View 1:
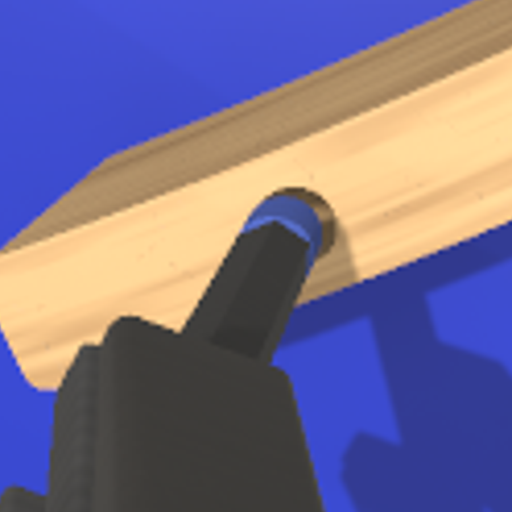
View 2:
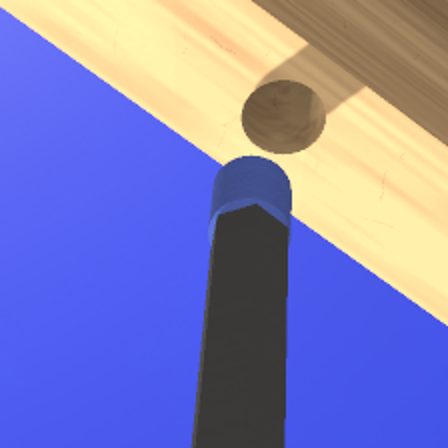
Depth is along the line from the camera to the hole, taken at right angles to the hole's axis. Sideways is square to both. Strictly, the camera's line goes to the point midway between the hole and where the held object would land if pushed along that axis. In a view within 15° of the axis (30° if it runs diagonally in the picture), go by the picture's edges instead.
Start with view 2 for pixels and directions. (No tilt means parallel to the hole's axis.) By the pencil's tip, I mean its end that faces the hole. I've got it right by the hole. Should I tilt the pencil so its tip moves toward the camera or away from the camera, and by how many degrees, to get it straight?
Tip toward the camera, 2°

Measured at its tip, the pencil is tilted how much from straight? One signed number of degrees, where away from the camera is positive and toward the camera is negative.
+2°

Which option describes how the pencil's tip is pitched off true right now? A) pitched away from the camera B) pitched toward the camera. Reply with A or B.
A

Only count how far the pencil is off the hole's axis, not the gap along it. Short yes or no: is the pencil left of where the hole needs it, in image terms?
Yes

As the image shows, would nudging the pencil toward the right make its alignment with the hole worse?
No

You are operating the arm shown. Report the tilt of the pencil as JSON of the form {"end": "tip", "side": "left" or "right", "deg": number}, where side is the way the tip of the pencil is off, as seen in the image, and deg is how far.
{"end": "tip", "side": "right", "deg": 3}
